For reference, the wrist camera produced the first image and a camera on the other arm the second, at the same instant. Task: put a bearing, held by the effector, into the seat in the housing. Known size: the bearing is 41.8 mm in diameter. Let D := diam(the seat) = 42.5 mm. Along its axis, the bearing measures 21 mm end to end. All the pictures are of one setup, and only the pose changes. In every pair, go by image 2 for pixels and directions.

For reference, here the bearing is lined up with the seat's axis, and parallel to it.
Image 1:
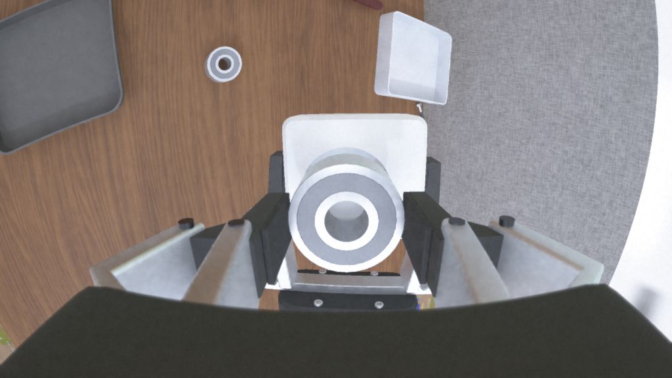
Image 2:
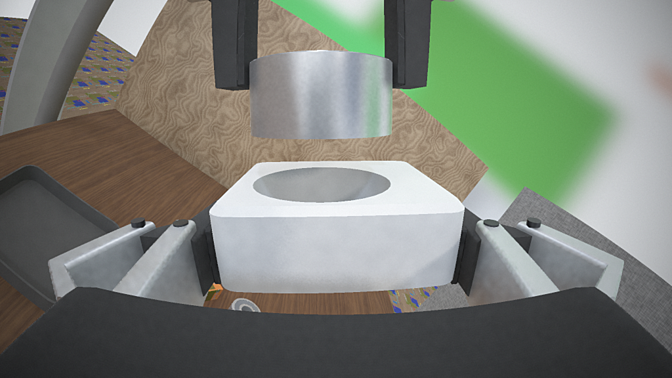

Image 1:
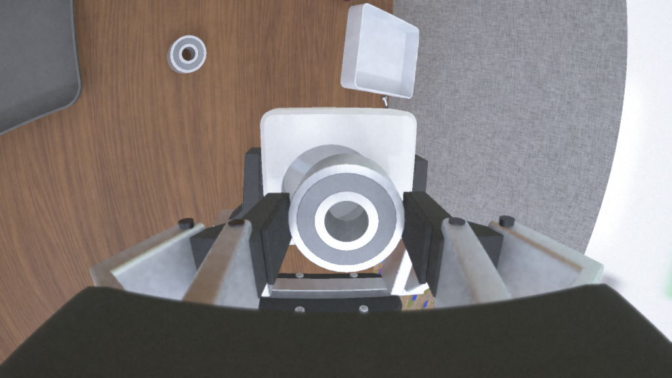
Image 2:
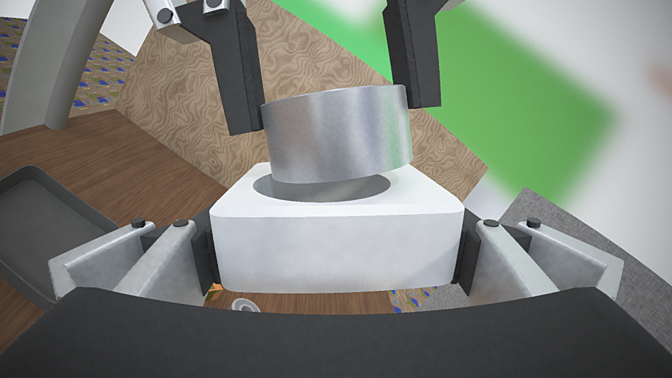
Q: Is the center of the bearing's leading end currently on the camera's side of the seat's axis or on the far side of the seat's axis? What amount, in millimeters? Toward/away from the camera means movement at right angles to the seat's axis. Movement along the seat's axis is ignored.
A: 2 mm to the camera's side
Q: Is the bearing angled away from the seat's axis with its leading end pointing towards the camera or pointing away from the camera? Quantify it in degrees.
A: 1.1 degrees towards
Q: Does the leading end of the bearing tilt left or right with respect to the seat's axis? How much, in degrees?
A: 8.0 degrees right
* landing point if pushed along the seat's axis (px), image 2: (342, 182)
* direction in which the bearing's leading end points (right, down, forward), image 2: [0.14, 0.96, 0.25]

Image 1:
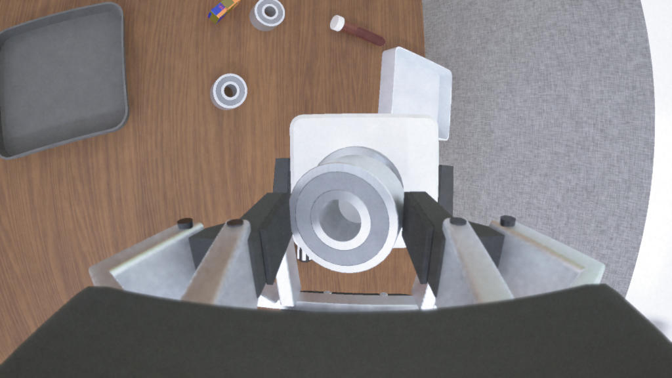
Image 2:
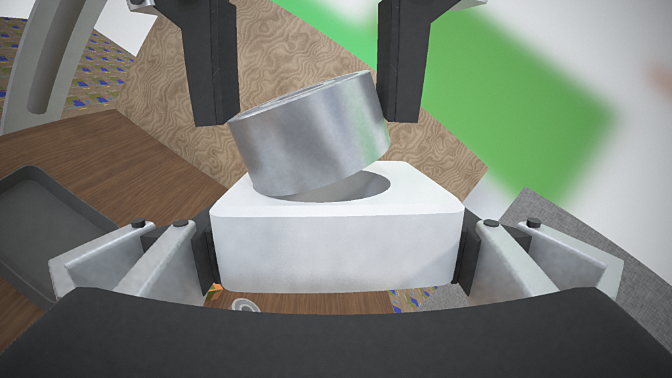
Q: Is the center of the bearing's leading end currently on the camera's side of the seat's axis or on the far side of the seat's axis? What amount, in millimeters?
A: 3 mm to the camera's side
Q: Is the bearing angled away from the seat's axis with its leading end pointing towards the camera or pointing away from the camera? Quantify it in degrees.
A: 7.1 degrees away
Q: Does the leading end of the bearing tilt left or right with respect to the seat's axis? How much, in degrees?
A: 18.5 degrees right
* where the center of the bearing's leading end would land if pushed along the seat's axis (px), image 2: (321, 183)
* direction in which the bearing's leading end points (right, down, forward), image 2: [0.31, 0.87, 0.38]

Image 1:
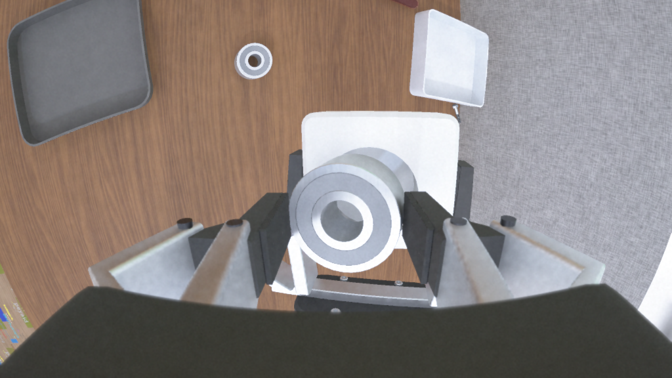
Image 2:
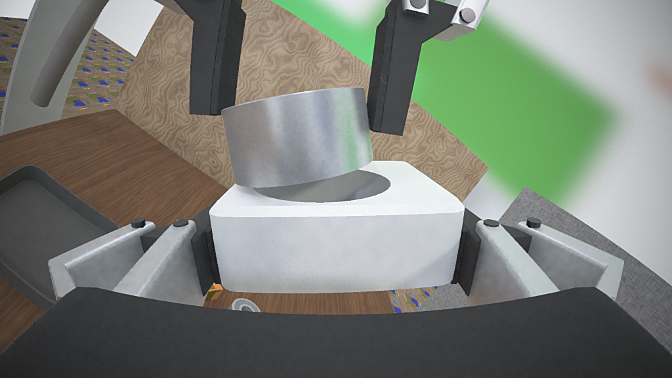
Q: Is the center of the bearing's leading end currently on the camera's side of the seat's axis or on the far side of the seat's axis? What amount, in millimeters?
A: 2 mm to the camera's side
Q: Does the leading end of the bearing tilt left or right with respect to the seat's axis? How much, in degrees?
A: 8.0 degrees right
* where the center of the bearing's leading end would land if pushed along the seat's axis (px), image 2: (303, 182)
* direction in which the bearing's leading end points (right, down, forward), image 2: [0.14, 0.95, 0.27]

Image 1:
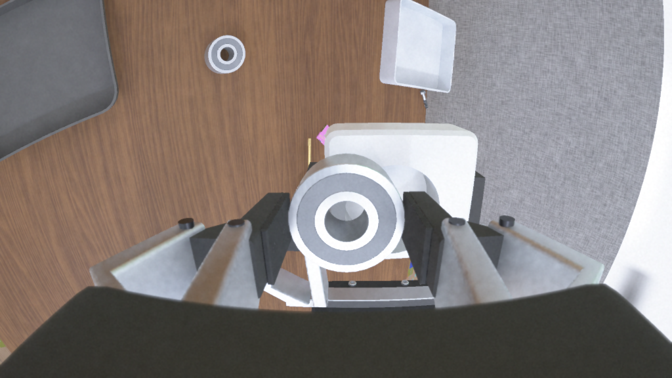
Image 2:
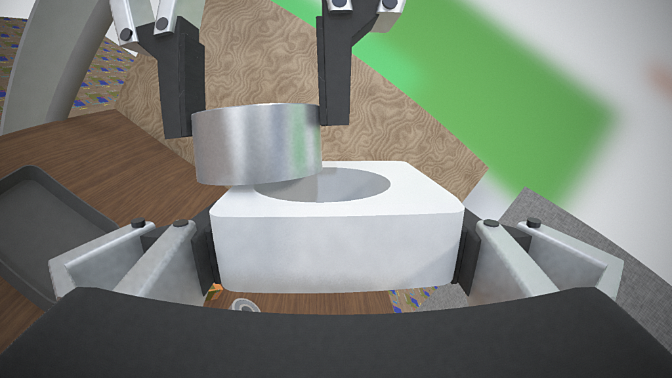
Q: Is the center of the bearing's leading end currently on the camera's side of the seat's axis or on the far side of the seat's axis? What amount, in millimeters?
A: 8 mm to the far side
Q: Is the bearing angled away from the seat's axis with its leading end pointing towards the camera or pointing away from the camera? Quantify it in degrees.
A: 4.0 degrees towards
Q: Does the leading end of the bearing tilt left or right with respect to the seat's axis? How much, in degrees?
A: 1.7 degrees right
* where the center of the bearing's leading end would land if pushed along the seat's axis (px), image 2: (259, 177)
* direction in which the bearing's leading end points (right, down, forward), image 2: [0.04, 0.98, 0.21]
